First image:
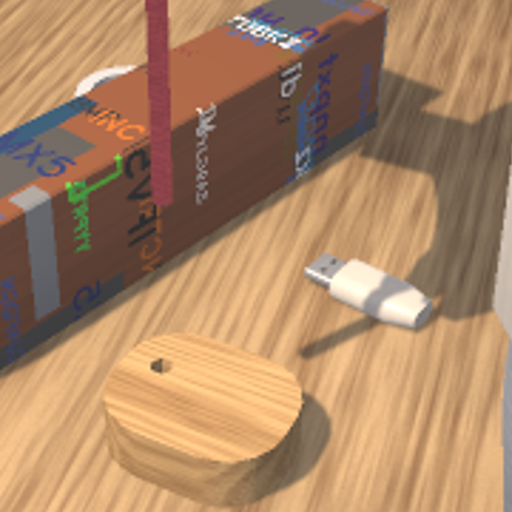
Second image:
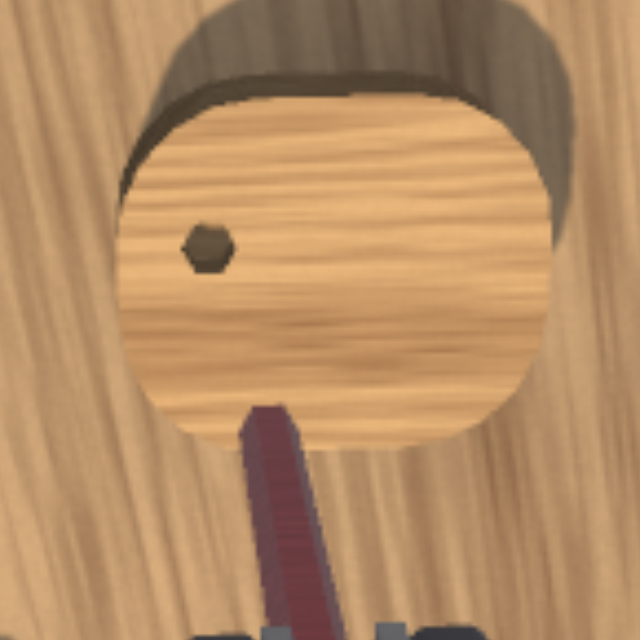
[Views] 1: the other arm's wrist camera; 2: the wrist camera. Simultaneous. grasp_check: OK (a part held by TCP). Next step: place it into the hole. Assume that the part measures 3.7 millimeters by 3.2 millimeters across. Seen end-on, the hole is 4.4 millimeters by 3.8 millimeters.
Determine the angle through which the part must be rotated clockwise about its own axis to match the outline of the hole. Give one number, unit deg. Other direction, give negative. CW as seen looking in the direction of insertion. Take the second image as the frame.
0

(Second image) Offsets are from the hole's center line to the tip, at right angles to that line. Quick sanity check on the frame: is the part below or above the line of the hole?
Below

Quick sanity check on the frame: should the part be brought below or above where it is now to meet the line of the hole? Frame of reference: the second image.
Above

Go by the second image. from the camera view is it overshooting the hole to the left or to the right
to the right

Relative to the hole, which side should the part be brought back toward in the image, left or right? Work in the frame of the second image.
Left

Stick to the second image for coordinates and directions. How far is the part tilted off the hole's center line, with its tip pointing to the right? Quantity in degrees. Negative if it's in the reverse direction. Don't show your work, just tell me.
0
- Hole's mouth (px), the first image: (161, 366)
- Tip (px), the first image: (162, 201)
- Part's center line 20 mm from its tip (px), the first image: (159, 91)
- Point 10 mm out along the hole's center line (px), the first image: (160, 324)
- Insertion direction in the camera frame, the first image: [0.01, 0.79, 0.61]
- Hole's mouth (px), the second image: (209, 248)
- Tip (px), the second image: (268, 429)
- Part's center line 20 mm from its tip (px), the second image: (290, 546)
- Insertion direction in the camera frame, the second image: [-0.05, -0.48, 0.87]
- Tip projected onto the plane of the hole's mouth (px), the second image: (235, 275)
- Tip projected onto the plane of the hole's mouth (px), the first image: (165, 376)

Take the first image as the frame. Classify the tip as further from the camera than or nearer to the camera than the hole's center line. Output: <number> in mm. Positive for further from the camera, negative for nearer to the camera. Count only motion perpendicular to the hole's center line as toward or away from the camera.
-3

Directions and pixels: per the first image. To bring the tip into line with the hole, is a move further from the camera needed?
Yes

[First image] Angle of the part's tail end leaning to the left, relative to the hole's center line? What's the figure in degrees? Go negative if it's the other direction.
0

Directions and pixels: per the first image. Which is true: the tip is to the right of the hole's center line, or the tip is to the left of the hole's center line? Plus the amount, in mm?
1 mm right
